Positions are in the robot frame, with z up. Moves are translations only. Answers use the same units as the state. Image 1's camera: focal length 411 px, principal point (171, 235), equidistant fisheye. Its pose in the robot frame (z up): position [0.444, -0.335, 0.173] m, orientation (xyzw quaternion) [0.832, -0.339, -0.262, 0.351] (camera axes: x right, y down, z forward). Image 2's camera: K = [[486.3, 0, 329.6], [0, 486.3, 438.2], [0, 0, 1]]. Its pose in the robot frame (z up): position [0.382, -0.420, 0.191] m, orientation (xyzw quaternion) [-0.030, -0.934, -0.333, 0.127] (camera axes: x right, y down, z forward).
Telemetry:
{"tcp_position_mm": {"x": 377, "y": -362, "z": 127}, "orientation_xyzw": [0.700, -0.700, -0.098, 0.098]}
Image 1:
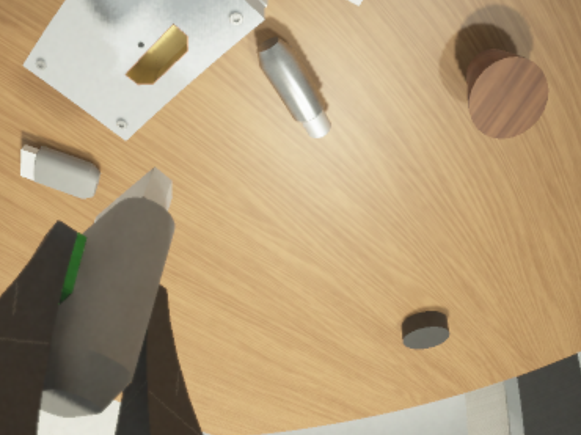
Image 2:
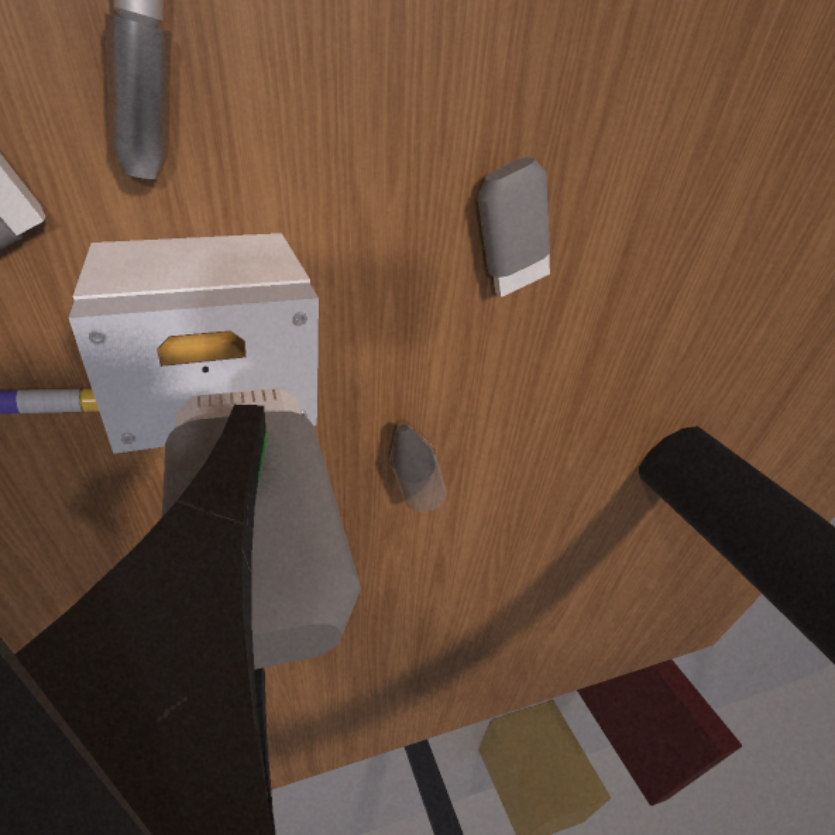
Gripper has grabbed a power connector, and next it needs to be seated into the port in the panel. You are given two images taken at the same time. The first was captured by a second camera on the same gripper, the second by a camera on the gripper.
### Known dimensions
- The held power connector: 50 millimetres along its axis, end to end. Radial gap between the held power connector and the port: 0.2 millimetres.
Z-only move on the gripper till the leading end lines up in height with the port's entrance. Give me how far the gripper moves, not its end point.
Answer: {"x": 0, "y": 0, "z": -49}
